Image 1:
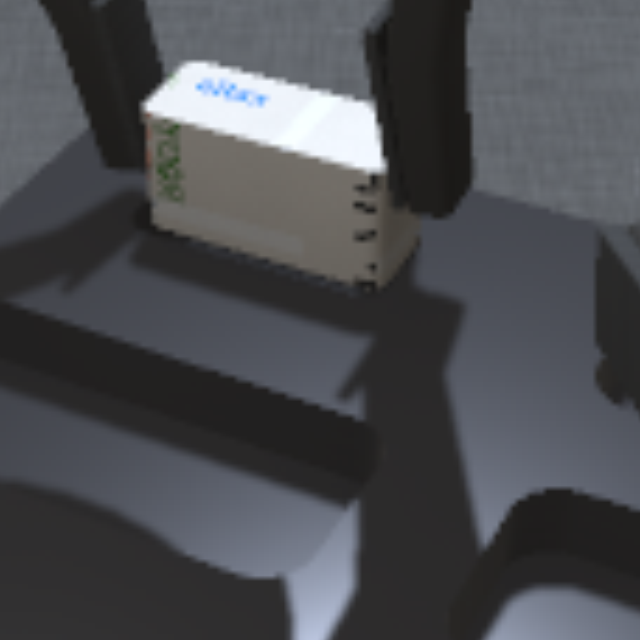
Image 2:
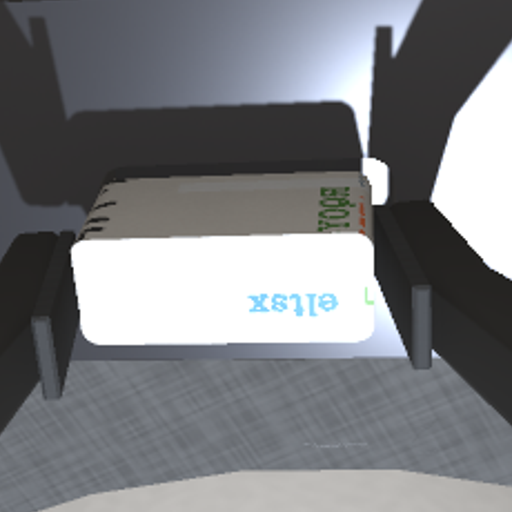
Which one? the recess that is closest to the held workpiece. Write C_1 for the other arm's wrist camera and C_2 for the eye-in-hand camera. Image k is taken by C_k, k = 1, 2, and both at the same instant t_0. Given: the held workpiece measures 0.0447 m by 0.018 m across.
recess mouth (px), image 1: [275, 229]
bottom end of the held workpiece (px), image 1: [283, 228]
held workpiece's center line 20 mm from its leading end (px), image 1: [282, 130]
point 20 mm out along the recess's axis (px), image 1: [275, 129]
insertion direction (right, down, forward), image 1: [0.03, 0.78, 0.63]
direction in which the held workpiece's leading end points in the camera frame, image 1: [0.05, 0.76, 0.65]
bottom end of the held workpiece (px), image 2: [236, 225]
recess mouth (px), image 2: [246, 223]
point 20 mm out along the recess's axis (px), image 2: [235, 282]
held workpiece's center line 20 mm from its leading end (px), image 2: [224, 281]
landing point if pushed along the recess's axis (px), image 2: [237, 223]
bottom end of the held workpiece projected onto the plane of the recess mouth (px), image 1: [283, 231]

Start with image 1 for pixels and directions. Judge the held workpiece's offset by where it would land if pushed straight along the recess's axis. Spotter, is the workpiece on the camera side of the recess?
Yes

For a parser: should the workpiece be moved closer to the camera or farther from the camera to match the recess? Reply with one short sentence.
It should be moved farther from the camera.

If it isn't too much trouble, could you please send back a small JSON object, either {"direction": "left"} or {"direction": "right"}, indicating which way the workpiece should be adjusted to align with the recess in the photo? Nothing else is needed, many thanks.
{"direction": "left"}

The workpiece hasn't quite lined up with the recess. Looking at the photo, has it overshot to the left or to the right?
It has overshot to the right.

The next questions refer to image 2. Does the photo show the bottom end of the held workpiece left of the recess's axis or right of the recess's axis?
left

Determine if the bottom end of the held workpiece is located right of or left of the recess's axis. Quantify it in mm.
left, 1.6 mm
